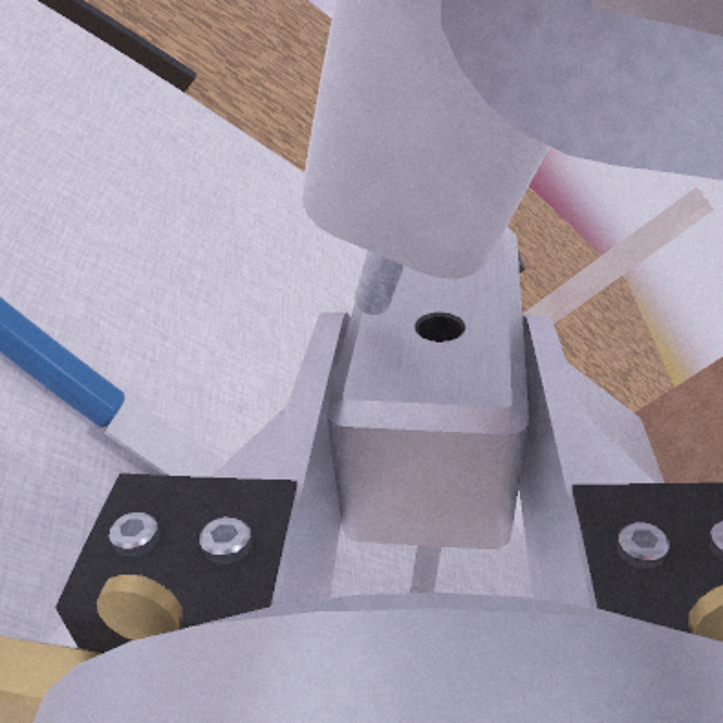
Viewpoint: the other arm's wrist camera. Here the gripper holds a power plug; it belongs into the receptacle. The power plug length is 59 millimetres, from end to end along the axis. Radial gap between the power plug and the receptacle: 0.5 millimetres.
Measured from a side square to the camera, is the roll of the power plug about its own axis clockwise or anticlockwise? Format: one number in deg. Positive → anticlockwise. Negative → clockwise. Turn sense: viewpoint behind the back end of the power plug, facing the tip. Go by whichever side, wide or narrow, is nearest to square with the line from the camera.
-5
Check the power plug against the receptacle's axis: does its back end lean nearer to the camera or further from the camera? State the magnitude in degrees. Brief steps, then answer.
If it were straight, the power plug would be seen about 61° from end-on
It's seen about 40° from end-on
Its back end leans 61 - 40 = 21° nearer to the camera, so its tip points further from the camera
Answer: nearer, 21°
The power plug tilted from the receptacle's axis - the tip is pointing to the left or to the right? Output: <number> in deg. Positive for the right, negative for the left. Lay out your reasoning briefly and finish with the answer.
Tip at (398, 246)
20 mm back along its center line: (438, 133)
If it were straight, that would be at (396, 96)
The difference has a component of 43.2 px to the right
At about 9.15 px/mm, that's 43.2 / 9.15 = 4.7 mm
Its back end leans asin(4.7 / 20) = 14° that way, so its tip points to the left
Answer: -14
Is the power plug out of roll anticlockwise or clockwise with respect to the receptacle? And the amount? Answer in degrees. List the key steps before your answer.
Across its tip, its midline runs from (383, 240) to (413, 253)
Matched to the receptacle, that would run from (382, 243) to (414, 250)
So it's rolled about 12° clockwise
Answer: clockwise, 12°
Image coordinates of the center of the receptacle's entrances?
(444, 284)
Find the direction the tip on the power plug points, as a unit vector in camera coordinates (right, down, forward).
[-0.26, 0.43, 0.87]
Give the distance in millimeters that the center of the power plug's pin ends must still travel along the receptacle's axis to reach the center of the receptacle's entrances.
5.5 mm
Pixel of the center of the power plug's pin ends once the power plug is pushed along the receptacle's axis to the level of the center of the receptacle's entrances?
(399, 283)
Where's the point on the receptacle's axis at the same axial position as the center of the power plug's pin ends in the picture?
(444, 248)
